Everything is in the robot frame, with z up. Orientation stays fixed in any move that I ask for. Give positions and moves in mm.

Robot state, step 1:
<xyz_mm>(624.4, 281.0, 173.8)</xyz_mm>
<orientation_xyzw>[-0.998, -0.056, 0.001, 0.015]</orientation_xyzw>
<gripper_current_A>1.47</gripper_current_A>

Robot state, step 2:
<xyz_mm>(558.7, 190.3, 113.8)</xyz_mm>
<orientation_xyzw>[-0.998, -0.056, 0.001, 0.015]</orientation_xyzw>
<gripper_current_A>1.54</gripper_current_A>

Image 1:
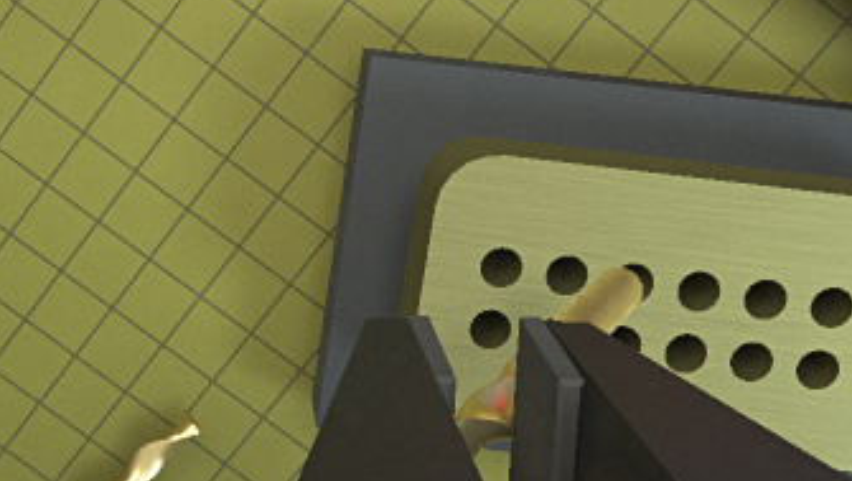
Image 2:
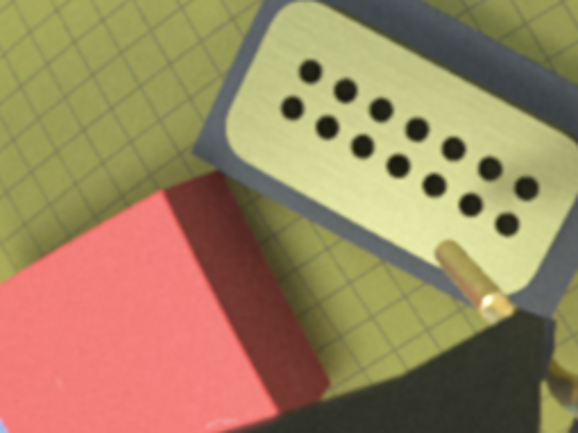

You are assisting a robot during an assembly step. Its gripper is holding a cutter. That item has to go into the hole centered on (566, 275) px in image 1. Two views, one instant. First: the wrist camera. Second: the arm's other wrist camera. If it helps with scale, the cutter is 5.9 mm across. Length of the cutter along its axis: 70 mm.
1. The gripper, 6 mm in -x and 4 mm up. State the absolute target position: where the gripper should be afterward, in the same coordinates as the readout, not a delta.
(552.7, 190.3, 117.8)
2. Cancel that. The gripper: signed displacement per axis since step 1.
(-65.7, -90.7, -60.0)
